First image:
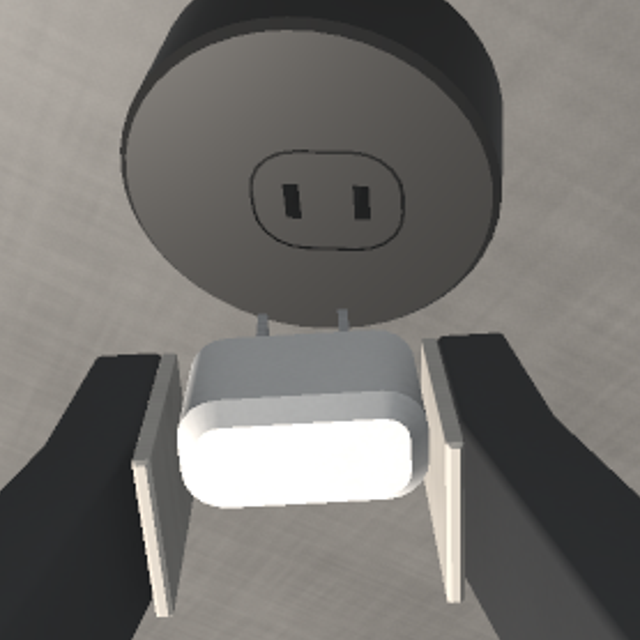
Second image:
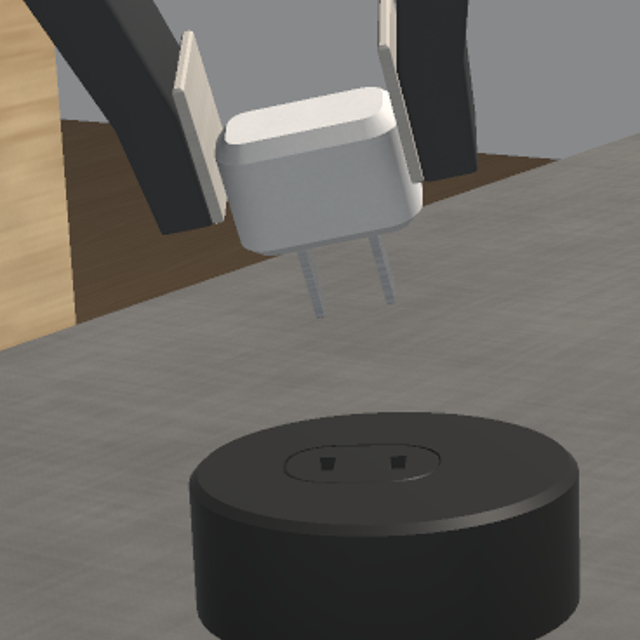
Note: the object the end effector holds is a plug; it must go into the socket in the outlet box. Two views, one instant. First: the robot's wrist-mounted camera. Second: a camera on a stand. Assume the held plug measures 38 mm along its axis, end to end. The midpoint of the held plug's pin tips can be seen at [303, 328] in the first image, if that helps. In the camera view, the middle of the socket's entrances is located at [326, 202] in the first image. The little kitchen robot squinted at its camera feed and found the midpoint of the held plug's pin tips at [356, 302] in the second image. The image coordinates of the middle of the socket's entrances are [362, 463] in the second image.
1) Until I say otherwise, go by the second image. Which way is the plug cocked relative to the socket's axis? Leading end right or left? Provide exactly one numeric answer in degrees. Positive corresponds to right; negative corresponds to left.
12

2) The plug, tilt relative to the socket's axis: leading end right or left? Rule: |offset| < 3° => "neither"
Right

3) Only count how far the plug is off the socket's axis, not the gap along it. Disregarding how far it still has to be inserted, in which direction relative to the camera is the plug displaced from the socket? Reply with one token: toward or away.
away

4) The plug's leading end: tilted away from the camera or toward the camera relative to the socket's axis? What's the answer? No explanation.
Away
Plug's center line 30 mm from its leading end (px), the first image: [303, 428]
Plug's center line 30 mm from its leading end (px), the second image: [315, 155]
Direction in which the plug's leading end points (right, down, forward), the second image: [0.23, 0.79, 0.57]
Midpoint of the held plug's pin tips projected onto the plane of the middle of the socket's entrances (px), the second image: [362, 457]
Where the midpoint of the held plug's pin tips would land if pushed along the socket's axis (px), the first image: [328, 217]
